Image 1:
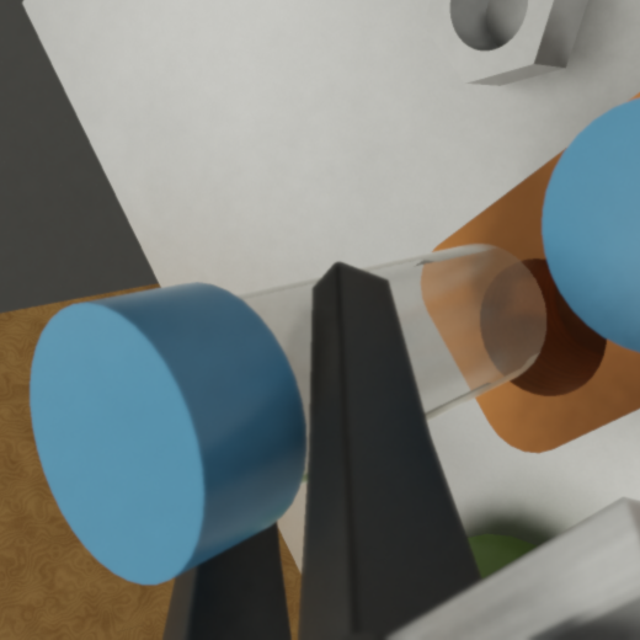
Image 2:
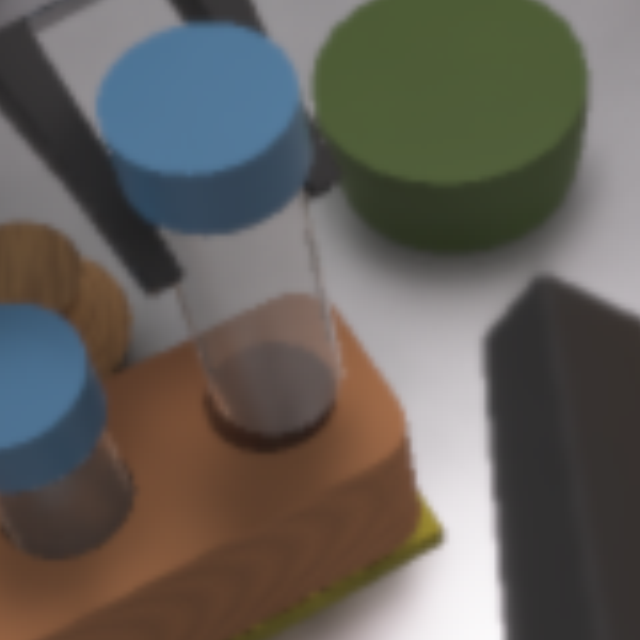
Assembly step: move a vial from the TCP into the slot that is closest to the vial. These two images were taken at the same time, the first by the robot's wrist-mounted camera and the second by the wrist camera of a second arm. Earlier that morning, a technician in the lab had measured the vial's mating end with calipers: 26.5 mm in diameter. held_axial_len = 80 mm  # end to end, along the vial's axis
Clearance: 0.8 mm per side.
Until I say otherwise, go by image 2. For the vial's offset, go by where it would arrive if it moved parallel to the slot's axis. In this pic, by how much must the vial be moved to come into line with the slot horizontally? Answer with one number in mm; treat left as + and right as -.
+2.3 mm
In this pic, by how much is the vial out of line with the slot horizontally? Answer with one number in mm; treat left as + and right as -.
-2.3 mm
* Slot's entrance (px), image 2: x=270, y=395
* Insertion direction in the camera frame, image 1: [0.59, -0.18, 0.78]
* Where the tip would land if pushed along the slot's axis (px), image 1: x=520, y=300
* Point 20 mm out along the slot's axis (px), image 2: x=254, y=340
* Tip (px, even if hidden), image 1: x=485, y=313
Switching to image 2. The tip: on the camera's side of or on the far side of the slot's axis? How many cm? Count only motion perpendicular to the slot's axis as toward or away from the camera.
Camera's side, 0.65 cm
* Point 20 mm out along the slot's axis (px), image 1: x=488, y=350
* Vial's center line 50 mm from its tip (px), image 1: x=299, y=378
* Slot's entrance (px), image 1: x=540, y=328
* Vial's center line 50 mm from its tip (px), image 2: x=232, y=219
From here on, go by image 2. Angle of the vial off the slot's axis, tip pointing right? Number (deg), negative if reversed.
0
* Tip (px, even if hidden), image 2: x=277, y=380
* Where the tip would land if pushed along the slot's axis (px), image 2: x=288, y=417
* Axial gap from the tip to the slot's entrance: 1.38 cm
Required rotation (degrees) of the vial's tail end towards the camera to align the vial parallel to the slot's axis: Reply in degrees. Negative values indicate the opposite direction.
0
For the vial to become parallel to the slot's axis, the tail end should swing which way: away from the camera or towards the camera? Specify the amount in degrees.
0°
